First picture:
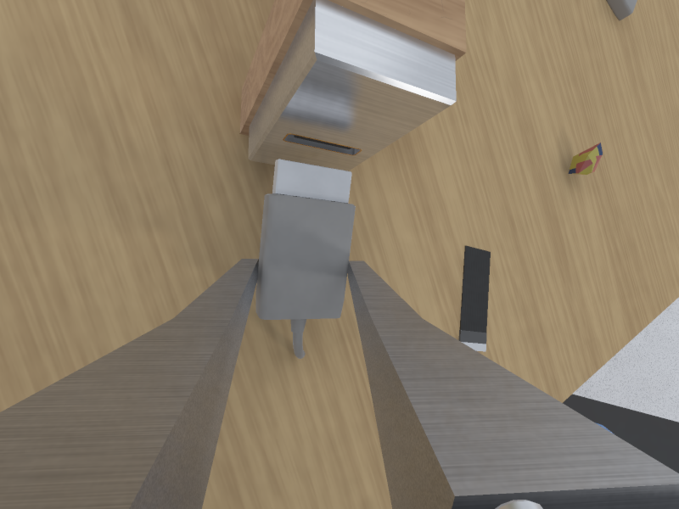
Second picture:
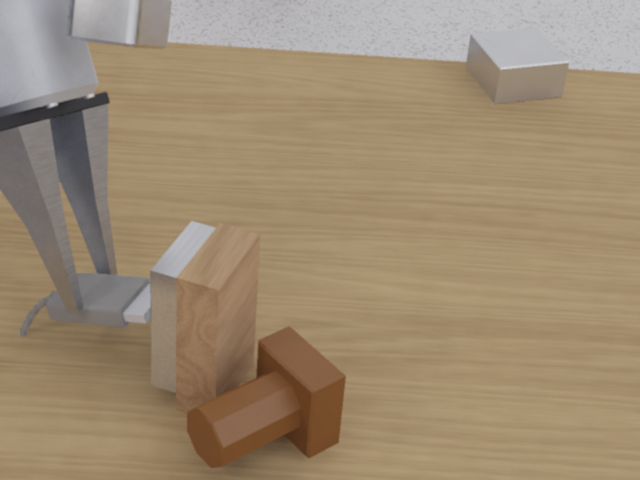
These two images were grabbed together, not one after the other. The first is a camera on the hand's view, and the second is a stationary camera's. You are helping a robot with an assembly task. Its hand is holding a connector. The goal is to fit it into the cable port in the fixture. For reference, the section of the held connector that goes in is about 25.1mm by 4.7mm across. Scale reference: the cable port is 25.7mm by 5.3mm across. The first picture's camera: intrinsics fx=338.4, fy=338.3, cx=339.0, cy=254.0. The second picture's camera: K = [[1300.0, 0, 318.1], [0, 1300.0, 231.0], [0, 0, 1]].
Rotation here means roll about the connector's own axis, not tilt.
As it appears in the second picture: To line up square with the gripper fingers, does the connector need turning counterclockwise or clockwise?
clockwise

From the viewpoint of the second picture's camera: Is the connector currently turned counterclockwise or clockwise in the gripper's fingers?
counterclockwise
